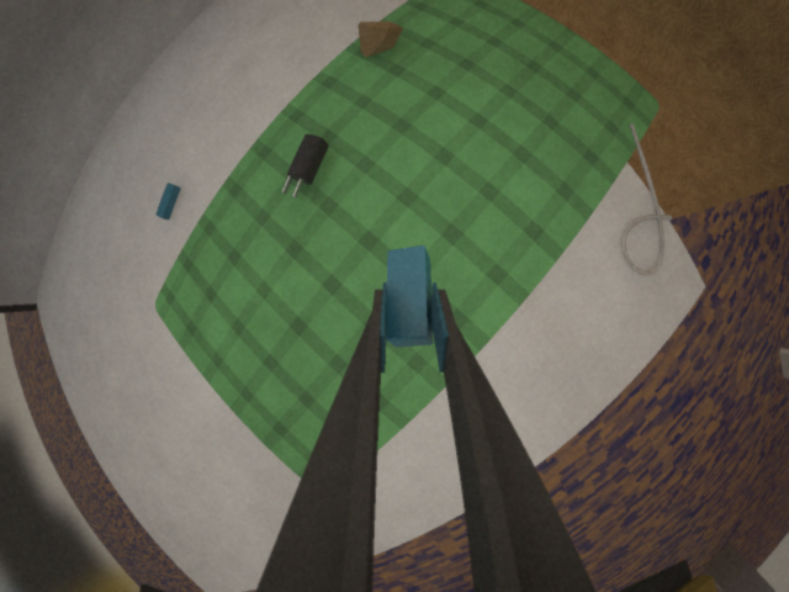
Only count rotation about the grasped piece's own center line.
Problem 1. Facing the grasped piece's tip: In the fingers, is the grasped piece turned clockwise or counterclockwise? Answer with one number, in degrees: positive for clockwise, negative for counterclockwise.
17

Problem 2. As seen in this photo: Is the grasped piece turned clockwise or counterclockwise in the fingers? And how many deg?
Counterclockwise, 17°

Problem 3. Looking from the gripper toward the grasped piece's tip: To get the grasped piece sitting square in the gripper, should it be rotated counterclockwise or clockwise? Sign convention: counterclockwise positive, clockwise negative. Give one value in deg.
-17
